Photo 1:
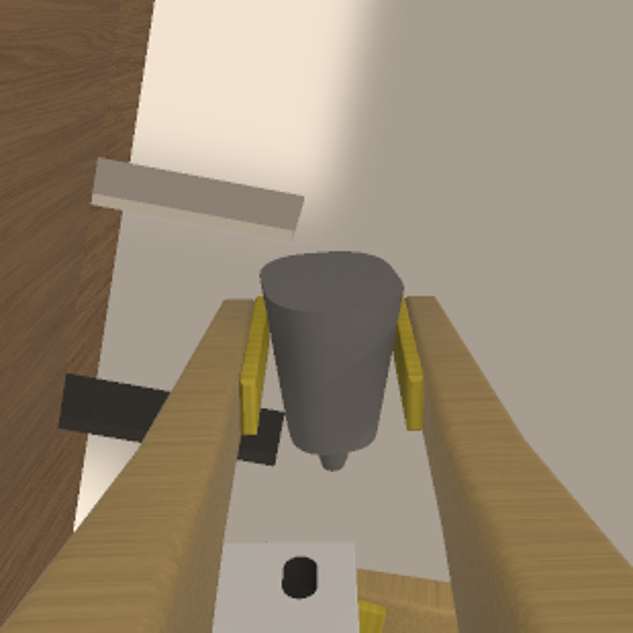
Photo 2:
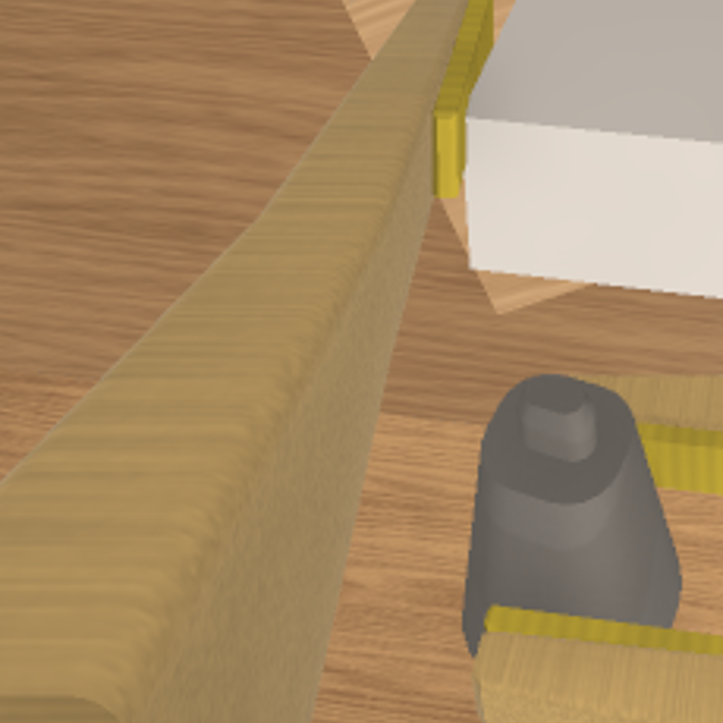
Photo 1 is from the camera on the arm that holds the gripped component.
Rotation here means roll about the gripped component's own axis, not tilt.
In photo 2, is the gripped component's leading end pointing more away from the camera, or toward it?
Toward
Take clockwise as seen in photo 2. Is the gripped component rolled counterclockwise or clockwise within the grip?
Clockwise
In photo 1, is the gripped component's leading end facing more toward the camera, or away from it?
Away
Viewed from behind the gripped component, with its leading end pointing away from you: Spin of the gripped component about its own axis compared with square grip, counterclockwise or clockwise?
Counterclockwise
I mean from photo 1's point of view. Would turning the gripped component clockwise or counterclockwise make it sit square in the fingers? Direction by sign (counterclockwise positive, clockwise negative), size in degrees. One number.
-11
